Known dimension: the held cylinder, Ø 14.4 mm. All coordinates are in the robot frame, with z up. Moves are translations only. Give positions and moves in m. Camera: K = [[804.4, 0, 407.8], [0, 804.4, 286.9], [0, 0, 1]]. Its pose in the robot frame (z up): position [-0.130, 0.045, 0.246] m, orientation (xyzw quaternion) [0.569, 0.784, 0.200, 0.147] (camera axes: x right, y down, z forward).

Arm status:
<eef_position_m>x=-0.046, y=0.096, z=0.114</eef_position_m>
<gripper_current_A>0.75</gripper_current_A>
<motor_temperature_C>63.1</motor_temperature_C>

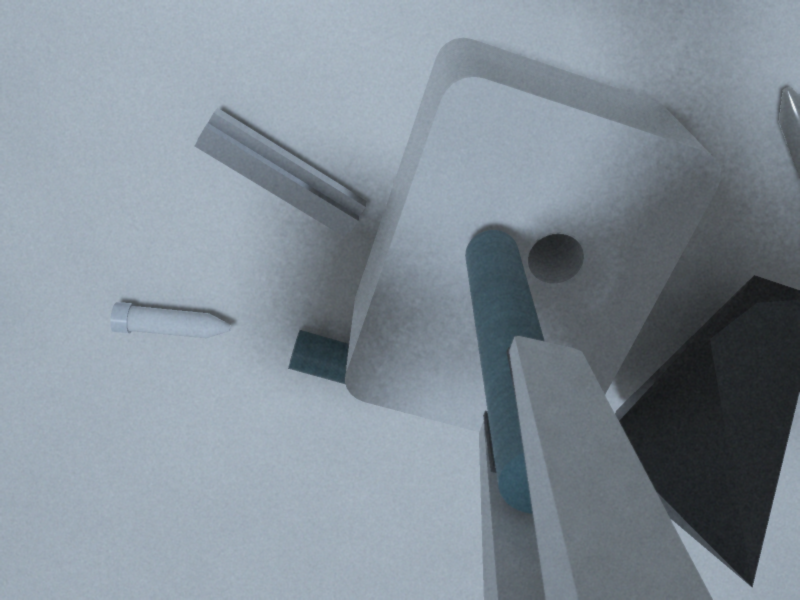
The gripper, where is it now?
x=-0.046, y=0.096, z=0.114
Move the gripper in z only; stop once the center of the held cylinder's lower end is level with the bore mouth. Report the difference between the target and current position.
x=0.000, y=0.000, z=-0.006
